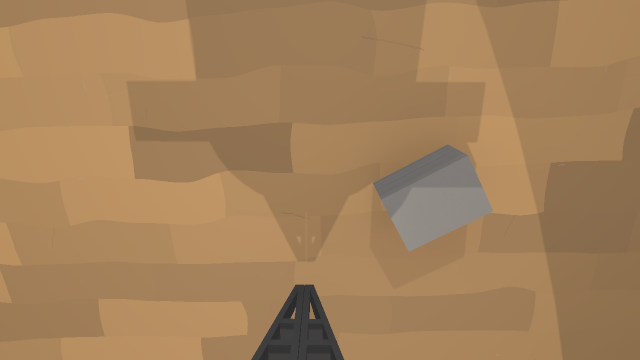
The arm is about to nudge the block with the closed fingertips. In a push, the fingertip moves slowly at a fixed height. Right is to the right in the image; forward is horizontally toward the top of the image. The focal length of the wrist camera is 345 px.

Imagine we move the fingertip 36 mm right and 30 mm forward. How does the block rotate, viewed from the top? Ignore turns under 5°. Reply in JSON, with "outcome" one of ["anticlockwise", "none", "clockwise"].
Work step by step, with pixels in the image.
The push goes from (304, 289) to (401, 220).
In the image, it goes mostly right.
The center of mass is at (428, 196). Projected to the push's height, it's at (431, 199).
The push's line passes through the center of mass.
Pushing right, through the center of mass, slides it with almost no turn.
Answer: {"outcome": "none"}

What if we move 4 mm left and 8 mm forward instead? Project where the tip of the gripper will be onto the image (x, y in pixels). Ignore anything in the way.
(295, 273)

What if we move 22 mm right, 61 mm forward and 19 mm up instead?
(376, 145)

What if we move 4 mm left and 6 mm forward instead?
(293, 276)
